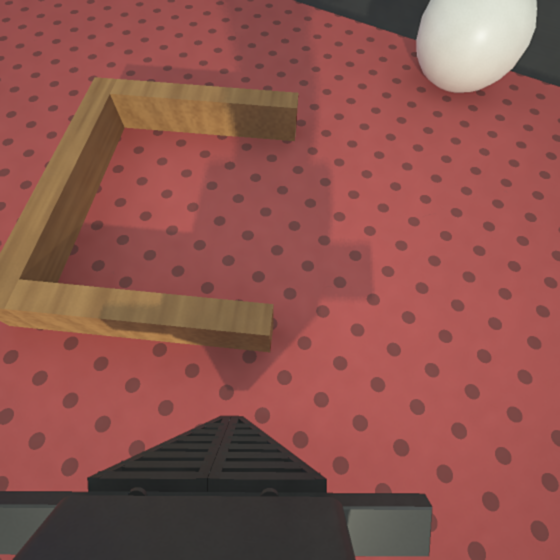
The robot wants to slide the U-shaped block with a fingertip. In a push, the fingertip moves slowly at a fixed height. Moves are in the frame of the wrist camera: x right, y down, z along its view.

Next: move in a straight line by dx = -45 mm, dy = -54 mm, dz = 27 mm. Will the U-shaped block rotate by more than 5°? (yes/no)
no

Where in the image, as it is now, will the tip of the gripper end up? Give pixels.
(146, 290)
